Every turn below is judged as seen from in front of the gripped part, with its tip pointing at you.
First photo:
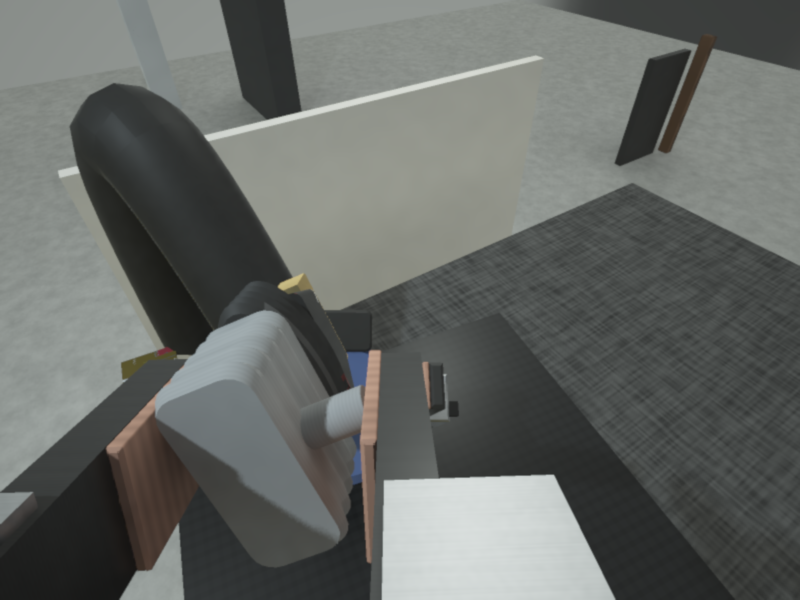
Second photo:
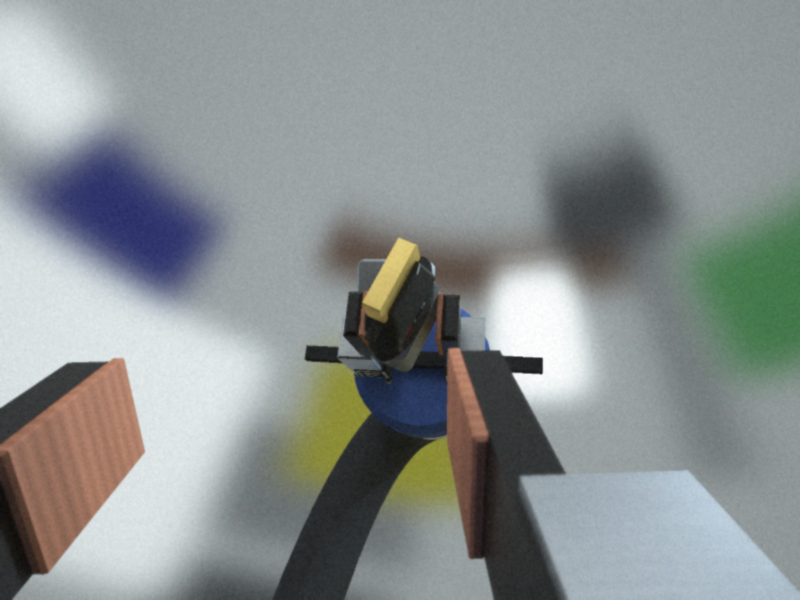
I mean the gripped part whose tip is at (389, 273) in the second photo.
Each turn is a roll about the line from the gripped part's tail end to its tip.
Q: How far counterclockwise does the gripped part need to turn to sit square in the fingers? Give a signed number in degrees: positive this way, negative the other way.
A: 22
